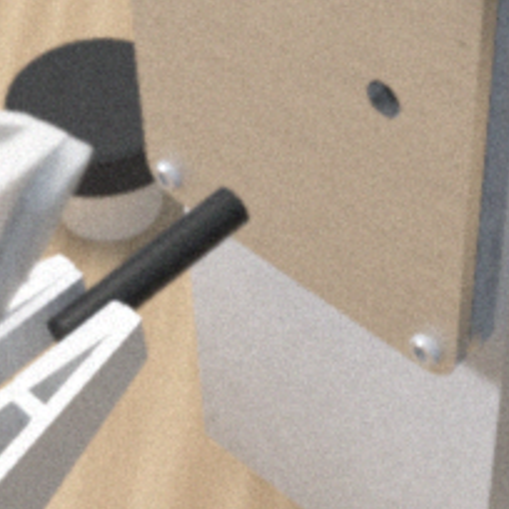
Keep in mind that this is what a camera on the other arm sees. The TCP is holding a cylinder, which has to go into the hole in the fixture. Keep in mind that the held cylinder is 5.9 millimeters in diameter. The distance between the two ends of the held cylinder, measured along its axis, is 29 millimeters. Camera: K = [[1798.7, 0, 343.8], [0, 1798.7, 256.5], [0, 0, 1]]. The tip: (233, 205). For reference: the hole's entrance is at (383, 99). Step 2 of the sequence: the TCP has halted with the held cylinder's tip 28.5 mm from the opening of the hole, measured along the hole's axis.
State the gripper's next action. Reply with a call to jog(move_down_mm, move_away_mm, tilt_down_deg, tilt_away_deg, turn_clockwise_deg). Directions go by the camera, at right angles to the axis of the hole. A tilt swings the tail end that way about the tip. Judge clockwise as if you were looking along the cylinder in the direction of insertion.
jog(1.0, -0.5, -1, -4, 0)
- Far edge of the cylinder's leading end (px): (226, 211)
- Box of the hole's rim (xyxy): [366, 80, 400, 118]
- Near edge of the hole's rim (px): (393, 91)
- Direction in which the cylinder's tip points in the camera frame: [0.69, -0.57, 0.45]
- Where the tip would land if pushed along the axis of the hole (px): (377, 95)
